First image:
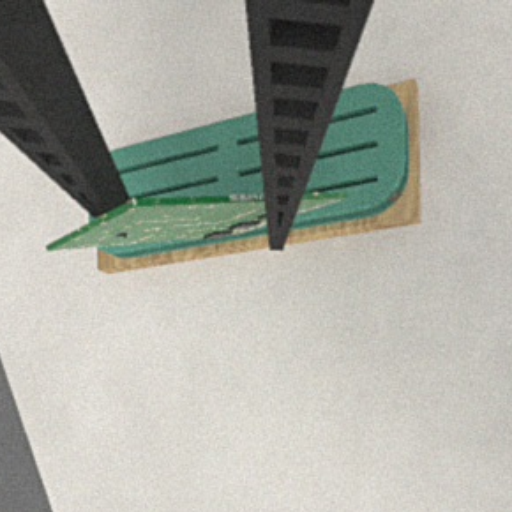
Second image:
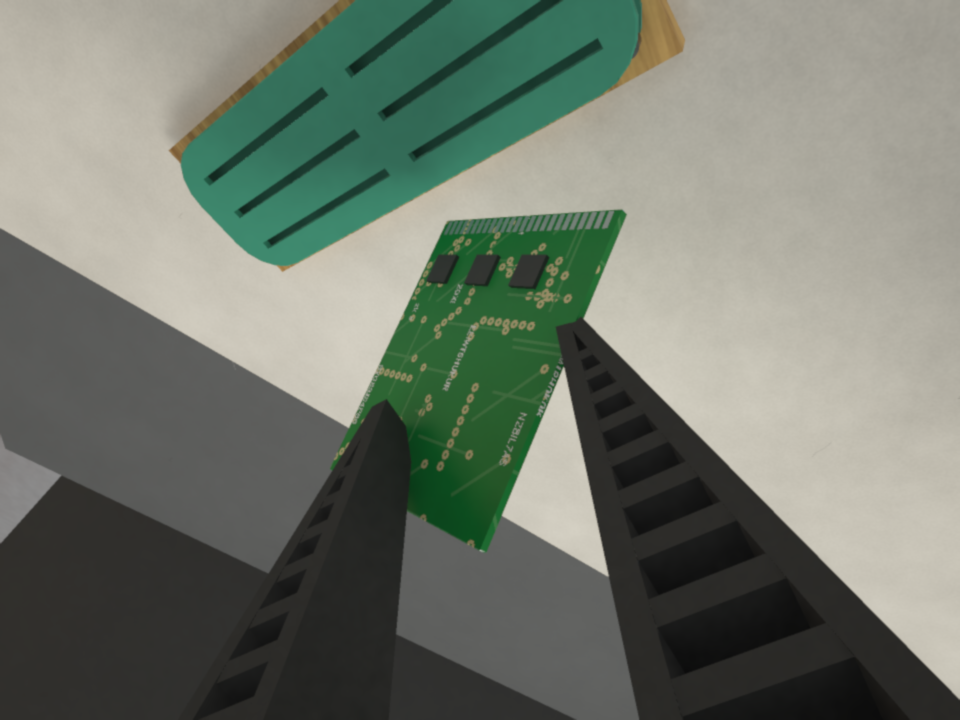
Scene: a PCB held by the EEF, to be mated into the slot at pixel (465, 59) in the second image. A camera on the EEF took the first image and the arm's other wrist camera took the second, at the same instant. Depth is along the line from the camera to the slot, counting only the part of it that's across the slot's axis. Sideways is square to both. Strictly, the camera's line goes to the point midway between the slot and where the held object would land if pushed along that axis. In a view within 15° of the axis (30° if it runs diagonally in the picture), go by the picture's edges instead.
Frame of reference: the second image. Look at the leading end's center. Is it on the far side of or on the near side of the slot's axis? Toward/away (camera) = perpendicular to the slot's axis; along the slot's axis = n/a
Far side
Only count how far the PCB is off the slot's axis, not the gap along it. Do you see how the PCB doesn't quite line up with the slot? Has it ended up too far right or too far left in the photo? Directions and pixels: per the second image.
It's ended up too far right.
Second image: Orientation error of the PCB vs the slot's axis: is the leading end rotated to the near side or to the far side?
Near side
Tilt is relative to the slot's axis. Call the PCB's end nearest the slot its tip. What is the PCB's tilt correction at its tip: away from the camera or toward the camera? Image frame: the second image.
The tip needs 31.3° away from the camera.
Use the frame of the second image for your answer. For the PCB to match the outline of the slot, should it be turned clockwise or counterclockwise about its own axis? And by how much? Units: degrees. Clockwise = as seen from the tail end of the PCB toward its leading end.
Counterclockwise, 1.5°
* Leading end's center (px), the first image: (285, 215)
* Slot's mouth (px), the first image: (303, 159)
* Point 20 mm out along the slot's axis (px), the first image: (279, 129)
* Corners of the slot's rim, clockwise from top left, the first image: (237, 171), (377, 139), (377, 146), (237, 177)
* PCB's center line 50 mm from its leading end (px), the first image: (137, 225)
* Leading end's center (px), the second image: (524, 217)
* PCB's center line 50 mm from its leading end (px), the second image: (425, 438)
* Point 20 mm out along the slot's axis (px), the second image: (433, 98)
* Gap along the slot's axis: 22 mm
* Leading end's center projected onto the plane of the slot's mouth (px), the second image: (547, 165)
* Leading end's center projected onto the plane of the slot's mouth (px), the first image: (313, 240)
